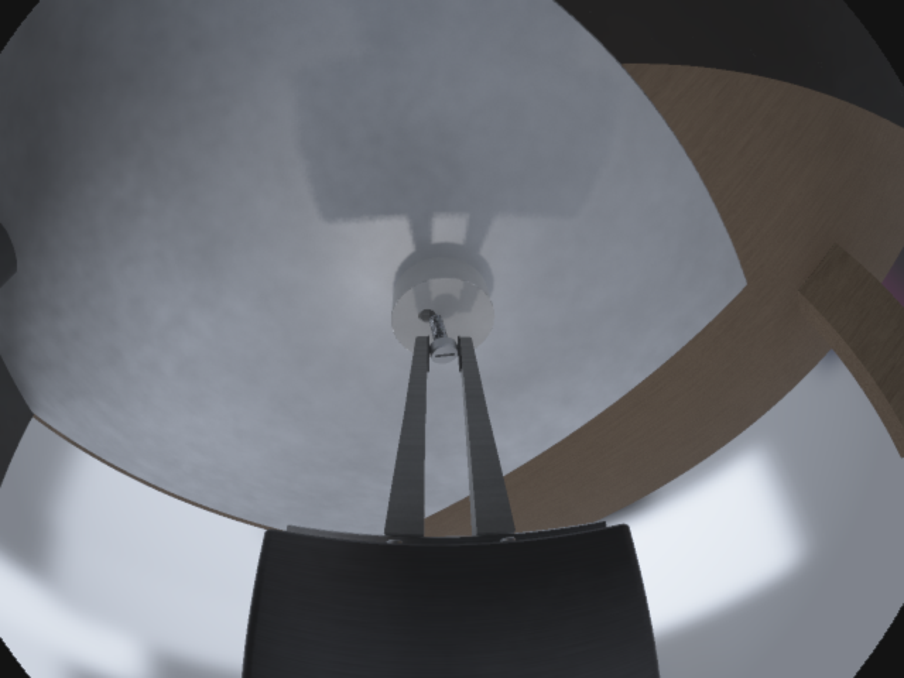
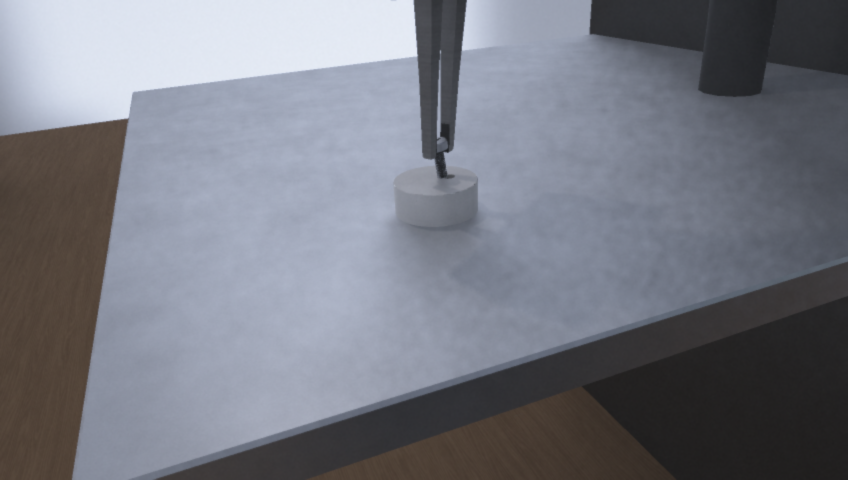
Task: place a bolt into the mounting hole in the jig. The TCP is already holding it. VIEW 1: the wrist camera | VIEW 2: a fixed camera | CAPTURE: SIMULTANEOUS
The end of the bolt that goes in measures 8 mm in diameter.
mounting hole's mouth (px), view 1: (427, 315)
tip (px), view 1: (435, 319)
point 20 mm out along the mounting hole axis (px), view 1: (428, 338)
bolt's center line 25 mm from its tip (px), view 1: (443, 351)
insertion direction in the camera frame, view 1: [-0.07, -0.68, 0.73]
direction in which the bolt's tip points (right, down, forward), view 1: [-0.19, -0.72, 0.67]
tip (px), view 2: (442, 176)
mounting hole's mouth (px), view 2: (448, 176)
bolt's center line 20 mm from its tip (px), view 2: (438, 151)
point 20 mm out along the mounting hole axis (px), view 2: (447, 150)
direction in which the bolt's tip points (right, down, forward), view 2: [0.19, 0.86, 0.48]
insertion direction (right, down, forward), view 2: [0.06, 0.90, 0.44]
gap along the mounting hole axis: 1.1 mm
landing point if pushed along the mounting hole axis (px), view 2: (442, 178)
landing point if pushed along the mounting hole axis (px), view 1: (435, 318)
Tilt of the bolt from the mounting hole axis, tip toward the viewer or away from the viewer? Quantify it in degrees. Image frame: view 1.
toward, 5°
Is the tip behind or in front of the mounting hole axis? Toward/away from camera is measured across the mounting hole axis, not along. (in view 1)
behind
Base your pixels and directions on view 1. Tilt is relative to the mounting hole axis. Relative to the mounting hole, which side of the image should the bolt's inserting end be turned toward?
Right
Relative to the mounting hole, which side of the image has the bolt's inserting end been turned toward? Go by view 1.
Left
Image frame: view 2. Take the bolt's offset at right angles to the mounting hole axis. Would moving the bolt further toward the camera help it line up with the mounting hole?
No
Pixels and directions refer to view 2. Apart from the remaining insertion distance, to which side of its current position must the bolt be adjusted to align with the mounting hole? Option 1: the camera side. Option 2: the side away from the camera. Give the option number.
2
